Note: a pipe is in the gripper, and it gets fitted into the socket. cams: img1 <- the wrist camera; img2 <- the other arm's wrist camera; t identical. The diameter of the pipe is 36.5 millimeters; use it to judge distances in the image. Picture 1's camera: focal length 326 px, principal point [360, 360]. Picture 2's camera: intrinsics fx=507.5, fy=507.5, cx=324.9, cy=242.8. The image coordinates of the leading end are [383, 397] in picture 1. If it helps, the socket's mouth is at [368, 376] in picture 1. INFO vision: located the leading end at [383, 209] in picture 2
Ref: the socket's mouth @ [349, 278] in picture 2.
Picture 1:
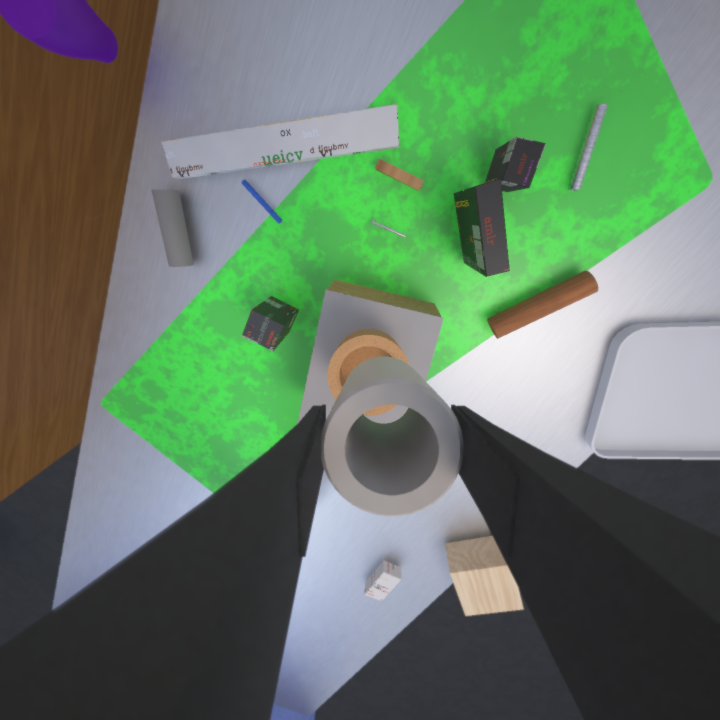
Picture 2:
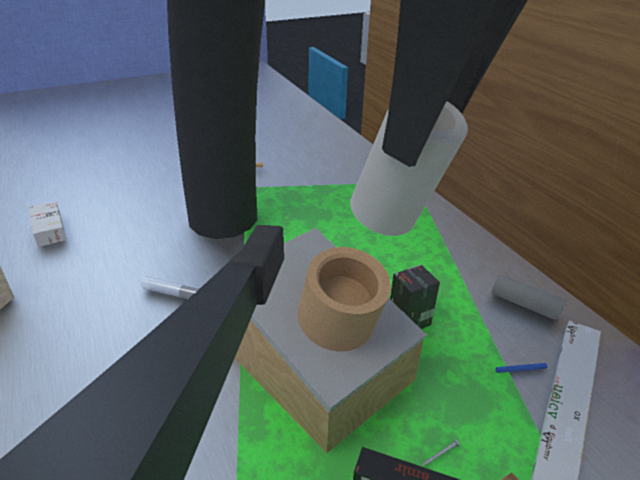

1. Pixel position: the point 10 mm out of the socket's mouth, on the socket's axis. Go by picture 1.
[368, 380]

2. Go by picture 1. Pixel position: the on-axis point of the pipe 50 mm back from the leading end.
[389, 434]

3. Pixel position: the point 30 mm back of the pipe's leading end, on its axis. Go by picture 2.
[403, 168]

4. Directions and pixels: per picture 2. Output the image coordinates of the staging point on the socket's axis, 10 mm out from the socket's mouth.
[353, 268]

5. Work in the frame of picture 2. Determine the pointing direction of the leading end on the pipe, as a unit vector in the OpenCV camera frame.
[-0.26, 0.64, 0.73]

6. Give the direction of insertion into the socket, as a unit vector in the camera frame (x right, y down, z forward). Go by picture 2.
[-0.18, 0.67, 0.71]

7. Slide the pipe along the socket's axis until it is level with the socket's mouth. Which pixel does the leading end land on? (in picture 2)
[353, 290]

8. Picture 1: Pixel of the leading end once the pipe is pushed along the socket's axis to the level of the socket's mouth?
[378, 365]

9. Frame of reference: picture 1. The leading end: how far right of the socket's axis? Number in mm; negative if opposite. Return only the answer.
6

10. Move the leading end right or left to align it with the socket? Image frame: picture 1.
Left

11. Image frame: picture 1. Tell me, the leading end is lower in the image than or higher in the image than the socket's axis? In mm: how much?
Higher, 7 mm

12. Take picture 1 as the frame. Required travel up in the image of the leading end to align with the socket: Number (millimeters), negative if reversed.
-7

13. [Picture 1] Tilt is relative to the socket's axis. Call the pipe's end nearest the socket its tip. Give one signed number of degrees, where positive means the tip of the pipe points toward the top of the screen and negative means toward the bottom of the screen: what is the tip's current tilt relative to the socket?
-4.8

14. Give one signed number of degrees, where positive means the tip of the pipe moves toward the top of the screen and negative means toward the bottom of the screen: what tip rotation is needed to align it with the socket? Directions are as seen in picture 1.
4.8
